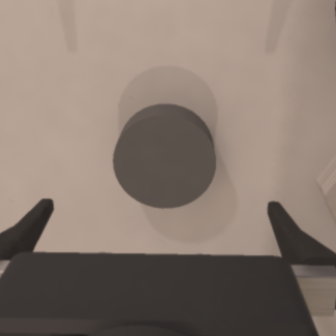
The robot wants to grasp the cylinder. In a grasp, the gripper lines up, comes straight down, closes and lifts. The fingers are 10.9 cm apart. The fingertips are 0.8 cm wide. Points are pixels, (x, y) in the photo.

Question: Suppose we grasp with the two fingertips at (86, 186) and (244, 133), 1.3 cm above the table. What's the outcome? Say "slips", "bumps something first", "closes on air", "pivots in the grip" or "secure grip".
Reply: secure grip
